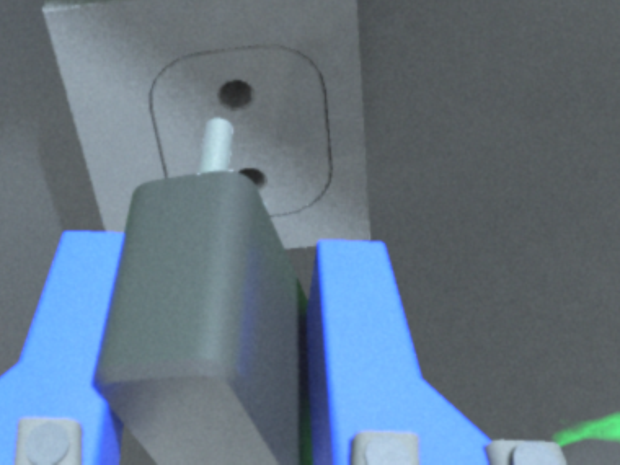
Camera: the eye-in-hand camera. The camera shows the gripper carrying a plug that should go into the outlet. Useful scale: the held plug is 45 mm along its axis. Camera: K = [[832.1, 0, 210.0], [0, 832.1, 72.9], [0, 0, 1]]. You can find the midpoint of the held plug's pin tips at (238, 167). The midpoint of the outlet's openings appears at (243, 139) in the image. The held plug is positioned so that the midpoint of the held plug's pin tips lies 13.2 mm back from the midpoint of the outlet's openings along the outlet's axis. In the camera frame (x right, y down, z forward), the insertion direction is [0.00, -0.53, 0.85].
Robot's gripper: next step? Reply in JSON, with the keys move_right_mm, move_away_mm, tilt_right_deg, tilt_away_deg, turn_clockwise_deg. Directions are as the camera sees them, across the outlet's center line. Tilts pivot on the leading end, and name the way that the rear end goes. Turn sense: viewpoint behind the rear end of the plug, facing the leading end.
{"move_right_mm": 1.0, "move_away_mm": 4.5, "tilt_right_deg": 6, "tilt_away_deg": -9, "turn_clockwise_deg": 10}
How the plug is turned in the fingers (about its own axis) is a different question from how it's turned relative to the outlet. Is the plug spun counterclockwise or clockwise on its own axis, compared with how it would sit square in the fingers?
Counterclockwise
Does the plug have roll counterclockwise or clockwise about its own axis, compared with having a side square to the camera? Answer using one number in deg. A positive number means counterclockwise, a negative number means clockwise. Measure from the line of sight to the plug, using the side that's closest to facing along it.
+21.6
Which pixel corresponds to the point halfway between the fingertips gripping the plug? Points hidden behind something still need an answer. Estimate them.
(221, 281)
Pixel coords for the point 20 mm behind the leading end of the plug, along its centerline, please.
(227, 273)
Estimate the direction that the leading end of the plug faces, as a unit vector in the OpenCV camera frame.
[0.10, -0.66, 0.74]
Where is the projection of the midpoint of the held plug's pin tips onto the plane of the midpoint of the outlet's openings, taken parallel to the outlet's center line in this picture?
(236, 119)
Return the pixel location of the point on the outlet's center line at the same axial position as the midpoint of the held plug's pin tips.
(245, 188)
